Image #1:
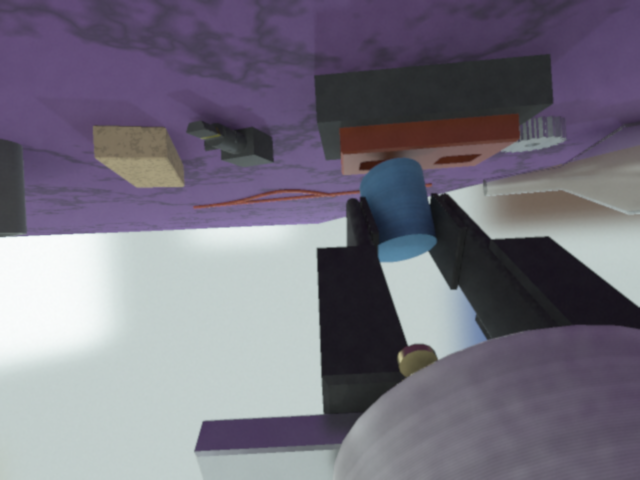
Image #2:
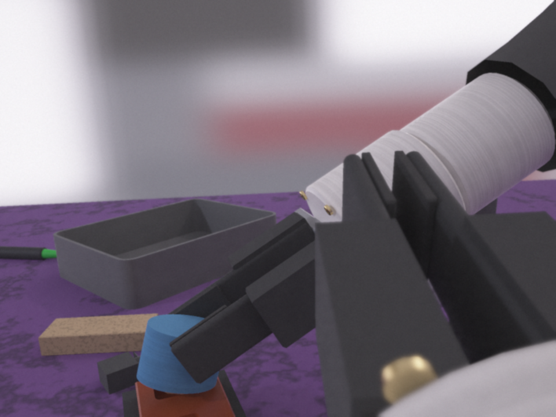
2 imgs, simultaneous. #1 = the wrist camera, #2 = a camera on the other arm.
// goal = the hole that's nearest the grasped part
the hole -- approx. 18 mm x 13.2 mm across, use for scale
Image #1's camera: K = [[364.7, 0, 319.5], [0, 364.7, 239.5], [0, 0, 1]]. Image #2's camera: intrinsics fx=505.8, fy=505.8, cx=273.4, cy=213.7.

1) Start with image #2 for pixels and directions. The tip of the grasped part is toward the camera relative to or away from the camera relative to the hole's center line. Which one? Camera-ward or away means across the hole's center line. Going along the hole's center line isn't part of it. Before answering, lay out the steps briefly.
Image #2: leading end at [174, 390], hole at [173, 388]
Image #1: leading end at [387, 168], hole at [376, 165]
Let g be the gap along the axis, d the offset away from image #2's camera, and s the offset to the right in image #2
s ≈ 0.4 mm
In image #2 it looks -1.0 mm out along the axis: 0.85 g + 0.53 d = -1.0
In image #1 it looks 4.0 mm across the axis (right is positive): -0.98 d + 0.18 s = 4.0
Solving: g = 1.3 mm, d = -4.0 mm
Final answer: toward

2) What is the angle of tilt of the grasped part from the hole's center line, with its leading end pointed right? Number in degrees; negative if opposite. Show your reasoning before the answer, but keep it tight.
Leading end at [174, 390]
30 mm back along its center line: [187, 331]
If it were straight, that would be at [167, 331]
The difference has a component of 19.5 px right
At about 2.28 px/mm, that's 19.5 / 2.28 = 8.6 mm
Its back end leans asin(8.6 / 30) = 17° that way, so its leading end points left
Final answer: -17

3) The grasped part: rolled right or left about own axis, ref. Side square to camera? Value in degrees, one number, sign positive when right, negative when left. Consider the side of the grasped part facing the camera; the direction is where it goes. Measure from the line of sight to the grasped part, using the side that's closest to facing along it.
11

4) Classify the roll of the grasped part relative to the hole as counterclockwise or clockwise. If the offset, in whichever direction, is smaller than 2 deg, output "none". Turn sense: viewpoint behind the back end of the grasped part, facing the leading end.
clockwise

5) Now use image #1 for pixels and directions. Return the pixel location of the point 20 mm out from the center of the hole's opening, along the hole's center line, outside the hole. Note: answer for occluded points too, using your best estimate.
[379, 217]

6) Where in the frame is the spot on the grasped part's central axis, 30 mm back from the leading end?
[400, 243]

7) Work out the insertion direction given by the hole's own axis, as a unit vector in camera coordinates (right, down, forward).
[-0.06, -1.00, 0.01]

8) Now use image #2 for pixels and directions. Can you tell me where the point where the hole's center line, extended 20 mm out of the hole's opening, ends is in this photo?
[169, 350]

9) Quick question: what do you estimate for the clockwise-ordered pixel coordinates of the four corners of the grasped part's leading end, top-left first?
[165, 386], [182, 387], [183, 394], [166, 393]

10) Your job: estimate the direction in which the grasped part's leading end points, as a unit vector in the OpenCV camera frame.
[-0.23, 0.95, 0.21]

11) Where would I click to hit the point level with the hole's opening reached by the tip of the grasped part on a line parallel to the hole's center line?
[174, 392]

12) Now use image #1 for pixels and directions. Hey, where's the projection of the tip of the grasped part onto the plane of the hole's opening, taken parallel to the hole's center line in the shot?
[387, 164]

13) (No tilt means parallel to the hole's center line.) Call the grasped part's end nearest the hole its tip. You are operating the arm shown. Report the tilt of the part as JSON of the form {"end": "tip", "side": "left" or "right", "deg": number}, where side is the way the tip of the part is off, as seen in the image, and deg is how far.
{"end": "tip", "side": "left", "deg": 5}
